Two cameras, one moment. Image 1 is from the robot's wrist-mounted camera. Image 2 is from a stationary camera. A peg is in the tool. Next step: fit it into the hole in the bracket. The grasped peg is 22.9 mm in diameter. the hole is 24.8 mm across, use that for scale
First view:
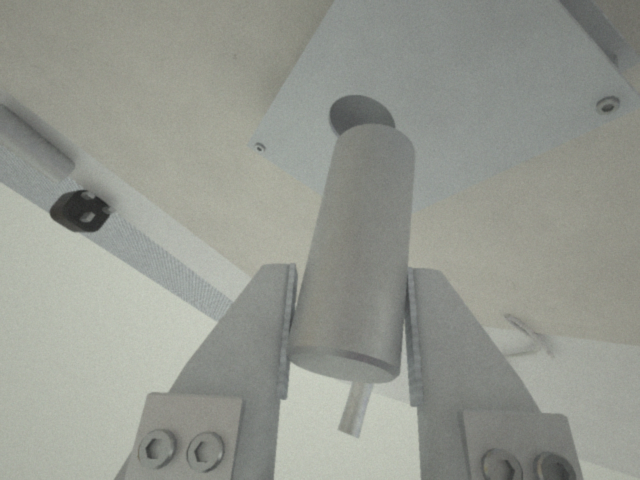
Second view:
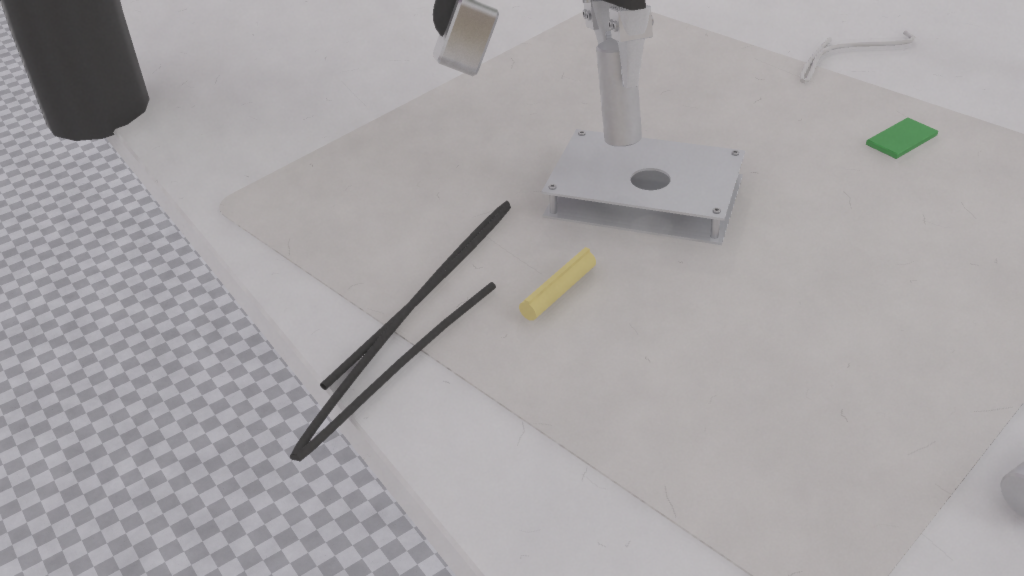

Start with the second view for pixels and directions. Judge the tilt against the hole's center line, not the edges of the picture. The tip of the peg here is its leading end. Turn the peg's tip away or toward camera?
away

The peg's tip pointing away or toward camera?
toward

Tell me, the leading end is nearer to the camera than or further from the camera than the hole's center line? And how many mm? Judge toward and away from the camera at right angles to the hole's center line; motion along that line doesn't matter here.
further, 5 mm

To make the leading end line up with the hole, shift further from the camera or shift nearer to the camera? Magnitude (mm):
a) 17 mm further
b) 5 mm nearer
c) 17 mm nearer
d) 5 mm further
b

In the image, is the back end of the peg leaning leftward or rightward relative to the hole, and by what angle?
Leftward, 5°
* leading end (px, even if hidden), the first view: (374, 153)
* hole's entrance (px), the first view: (361, 125)
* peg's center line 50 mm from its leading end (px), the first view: (347, 323)
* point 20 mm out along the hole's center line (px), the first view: (343, 166)
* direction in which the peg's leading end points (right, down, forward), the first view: [0.19, -0.84, 0.51]
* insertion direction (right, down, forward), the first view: [0.35, -0.82, 0.45]
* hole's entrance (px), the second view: (650, 178)
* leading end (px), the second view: (623, 139)
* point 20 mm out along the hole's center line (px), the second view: (651, 151)
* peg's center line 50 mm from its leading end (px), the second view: (616, 60)
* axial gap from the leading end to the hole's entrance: 25 mm
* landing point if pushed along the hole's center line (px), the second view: (622, 174)
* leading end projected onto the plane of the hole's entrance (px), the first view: (396, 97)
